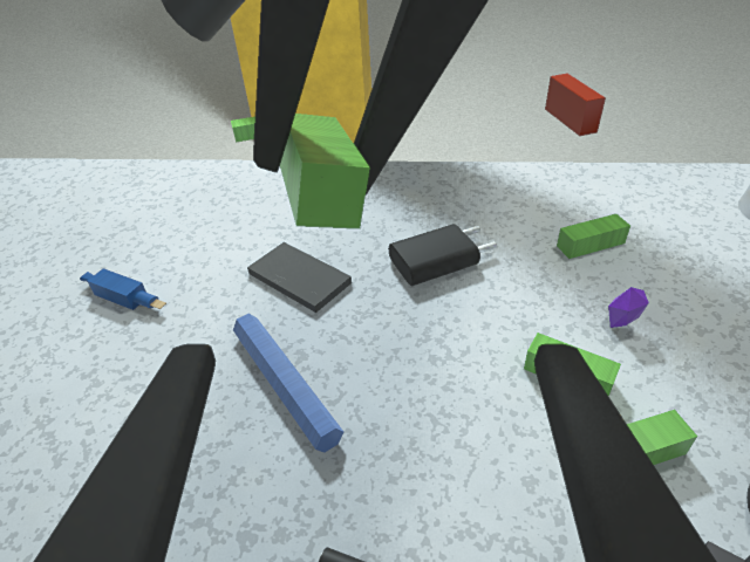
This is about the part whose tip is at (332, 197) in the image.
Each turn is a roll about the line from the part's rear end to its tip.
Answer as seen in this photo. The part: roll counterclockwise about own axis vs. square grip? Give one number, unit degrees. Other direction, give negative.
12.4
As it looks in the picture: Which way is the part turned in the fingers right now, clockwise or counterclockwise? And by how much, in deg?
Counterclockwise, 12.4°
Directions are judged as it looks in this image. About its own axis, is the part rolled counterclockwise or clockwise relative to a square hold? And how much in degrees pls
Counterclockwise, 12.4°
